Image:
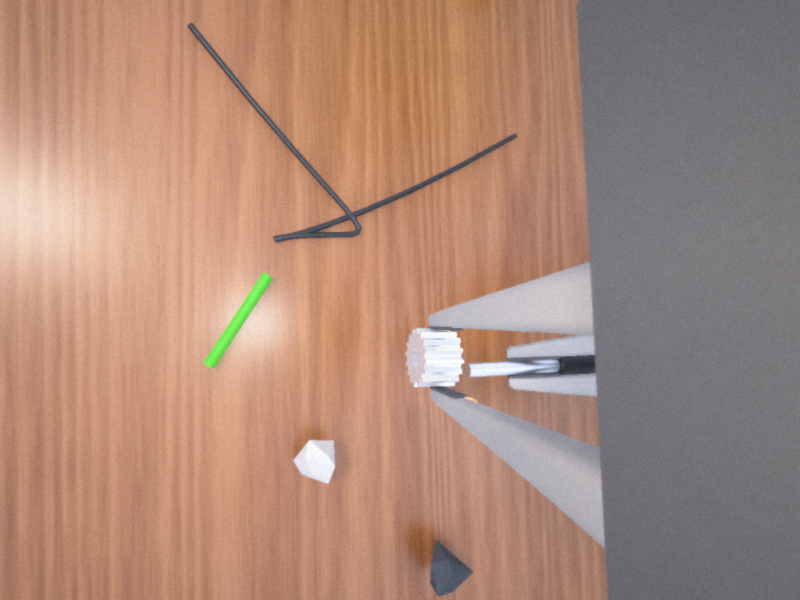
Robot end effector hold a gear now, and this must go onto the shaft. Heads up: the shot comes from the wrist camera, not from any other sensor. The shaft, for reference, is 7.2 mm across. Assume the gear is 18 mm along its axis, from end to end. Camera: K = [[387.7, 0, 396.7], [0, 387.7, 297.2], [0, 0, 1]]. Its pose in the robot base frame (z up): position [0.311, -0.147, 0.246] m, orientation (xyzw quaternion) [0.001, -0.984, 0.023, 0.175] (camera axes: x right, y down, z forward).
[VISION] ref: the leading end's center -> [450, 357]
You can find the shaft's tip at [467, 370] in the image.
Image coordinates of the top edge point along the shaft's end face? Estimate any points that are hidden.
[466, 363]
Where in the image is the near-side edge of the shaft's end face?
[470, 370]
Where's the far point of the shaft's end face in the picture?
[463, 370]
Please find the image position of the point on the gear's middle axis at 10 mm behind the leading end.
[430, 357]
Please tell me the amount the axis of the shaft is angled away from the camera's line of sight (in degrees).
62°
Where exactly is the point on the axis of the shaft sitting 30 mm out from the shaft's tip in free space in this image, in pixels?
[411, 373]
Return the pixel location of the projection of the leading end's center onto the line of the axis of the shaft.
[444, 371]
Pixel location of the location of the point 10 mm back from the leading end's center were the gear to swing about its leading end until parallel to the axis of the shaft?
[430, 358]
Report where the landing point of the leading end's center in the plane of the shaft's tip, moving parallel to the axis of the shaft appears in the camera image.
[473, 356]
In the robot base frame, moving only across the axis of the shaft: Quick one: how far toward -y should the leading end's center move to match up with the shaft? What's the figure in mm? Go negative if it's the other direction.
-7.6
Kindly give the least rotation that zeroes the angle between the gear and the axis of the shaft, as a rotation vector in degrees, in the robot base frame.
[0, 0, 2]
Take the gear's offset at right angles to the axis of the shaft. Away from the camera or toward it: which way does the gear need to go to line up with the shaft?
away
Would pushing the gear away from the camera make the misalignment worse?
No
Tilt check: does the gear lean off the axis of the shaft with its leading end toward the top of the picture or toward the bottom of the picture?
down
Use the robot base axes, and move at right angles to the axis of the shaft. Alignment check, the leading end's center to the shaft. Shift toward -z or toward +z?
-z
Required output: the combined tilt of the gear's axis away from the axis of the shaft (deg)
2°
